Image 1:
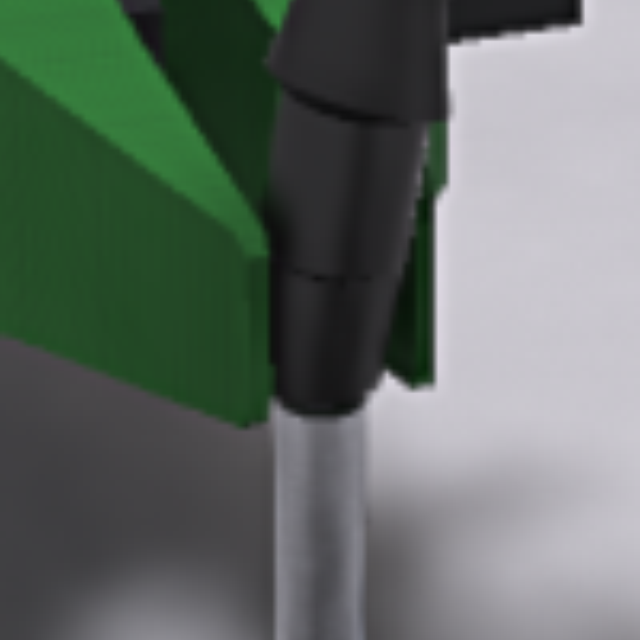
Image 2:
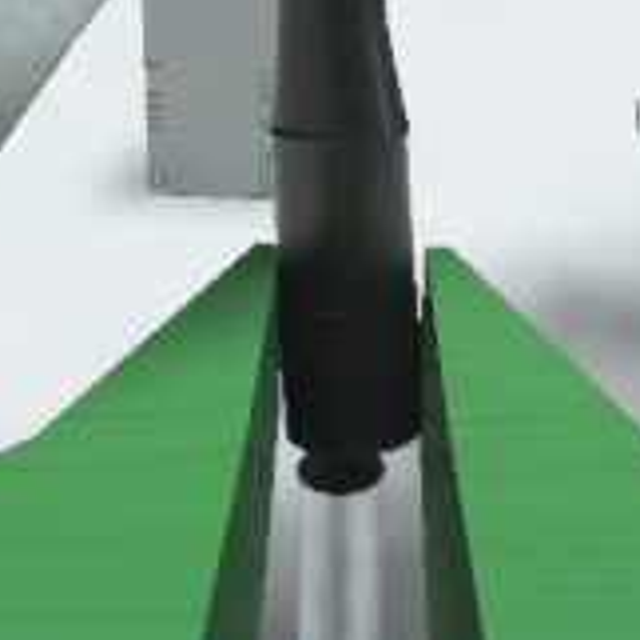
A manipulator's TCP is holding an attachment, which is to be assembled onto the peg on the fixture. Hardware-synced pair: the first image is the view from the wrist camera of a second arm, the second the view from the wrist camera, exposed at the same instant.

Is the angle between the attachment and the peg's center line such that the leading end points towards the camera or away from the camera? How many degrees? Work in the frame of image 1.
8° away

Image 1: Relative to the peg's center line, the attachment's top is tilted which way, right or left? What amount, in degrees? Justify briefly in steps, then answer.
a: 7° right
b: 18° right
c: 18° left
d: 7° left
Leading end at (311, 365)
30 mm back along its center line: (367, 29)
If it were straight, that would be at (318, 5)
The difference has a component of 49.1 px right
At about 13.59 px/mm, that's 49.1 / 13.59 = 3.6 mm
Its top leans asin(3.6 / 30) = 7° that way, so its leading end points left
Answer: a

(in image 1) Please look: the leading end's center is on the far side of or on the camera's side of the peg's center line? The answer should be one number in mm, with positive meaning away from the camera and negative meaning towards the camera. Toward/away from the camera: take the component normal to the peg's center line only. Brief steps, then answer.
Image 1: leading end at (311, 365), peg at (323, 396)
Image 2: leading end at (356, 429), peg at (341, 468)
Let g be the gap along the axis, d the offset away from image 1's camera, and s the offset to the right in image 1
s ≈ -1.0 mm
In image 1 it looks 2.4 mm out along the axis: 0.87 g + 0.49 d = 2.4
In image 2 it looks 3.0 mm out along the axis: 0.83 g - 0.52 d + 0.21 s = 3.0
Solving: g = 3.3 mm, d = -0.9 mm
Answer: -0.9
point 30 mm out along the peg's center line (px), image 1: (330, 42)
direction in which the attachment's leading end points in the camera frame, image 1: [-0.19, 0.91, 0.38]
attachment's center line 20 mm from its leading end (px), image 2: (341, 189)
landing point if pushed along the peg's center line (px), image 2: (355, 464)
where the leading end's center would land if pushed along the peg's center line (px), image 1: (311, 402)

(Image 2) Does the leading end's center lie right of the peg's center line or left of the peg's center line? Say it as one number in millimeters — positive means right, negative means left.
1.2

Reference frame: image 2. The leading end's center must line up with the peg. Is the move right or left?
left
